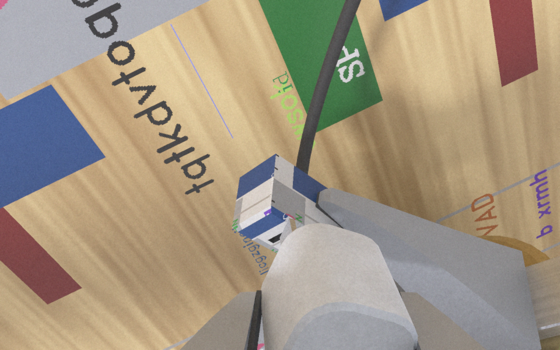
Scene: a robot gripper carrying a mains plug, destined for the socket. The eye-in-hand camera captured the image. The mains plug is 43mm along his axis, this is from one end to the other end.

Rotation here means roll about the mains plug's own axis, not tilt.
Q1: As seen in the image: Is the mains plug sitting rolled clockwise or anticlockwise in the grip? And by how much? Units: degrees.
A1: clockwise, 25 degrees
